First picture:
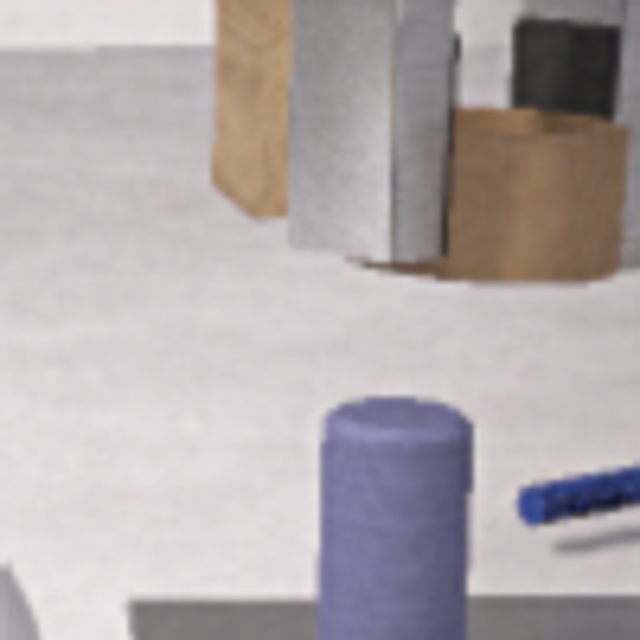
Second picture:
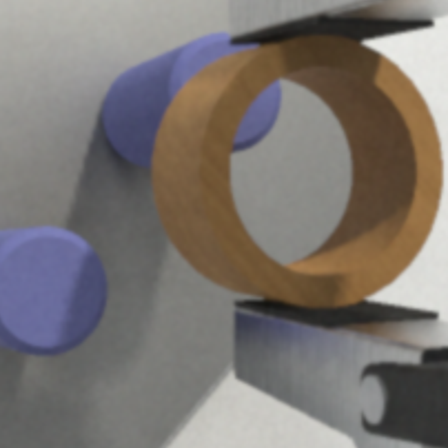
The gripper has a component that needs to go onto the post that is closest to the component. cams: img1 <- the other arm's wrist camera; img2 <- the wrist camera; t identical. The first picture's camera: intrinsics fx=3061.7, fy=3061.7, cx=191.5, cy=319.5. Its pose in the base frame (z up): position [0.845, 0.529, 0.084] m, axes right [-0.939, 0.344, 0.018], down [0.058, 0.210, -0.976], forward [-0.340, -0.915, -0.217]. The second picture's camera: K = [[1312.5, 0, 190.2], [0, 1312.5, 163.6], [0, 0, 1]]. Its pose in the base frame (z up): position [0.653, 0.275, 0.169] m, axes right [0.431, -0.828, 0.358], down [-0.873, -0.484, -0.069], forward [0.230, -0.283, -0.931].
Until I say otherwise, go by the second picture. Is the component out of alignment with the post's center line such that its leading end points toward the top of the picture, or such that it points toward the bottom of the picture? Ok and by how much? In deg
3° up

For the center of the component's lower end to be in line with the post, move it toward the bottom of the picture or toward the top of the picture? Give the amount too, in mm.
12 mm up

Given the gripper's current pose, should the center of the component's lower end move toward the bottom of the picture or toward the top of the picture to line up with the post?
up

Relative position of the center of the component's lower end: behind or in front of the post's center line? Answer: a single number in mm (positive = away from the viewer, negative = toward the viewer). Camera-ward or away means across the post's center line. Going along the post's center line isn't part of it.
-4

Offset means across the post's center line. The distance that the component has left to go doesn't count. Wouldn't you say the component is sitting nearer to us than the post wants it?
Yes
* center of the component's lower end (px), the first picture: (480, 262)
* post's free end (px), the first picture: (398, 412)
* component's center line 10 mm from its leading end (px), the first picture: (485, 176)
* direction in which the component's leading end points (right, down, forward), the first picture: [-0.05, 0.98, 0.17]
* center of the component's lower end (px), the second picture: (267, 172)
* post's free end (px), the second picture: (229, 91)
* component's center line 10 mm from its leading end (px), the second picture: (302, 171)
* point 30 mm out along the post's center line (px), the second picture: (326, 61)
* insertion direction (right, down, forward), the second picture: [-0.36, 0.07, 0.93]
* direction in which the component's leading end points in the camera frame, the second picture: [-0.36, 0.01, 0.93]
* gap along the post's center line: 16 mm
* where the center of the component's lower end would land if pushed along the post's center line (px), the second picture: (221, 179)
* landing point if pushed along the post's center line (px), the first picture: (474, 396)

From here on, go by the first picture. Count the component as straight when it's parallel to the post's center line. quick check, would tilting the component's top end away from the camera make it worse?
yes

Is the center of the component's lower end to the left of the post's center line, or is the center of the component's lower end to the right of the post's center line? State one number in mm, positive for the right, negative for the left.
9
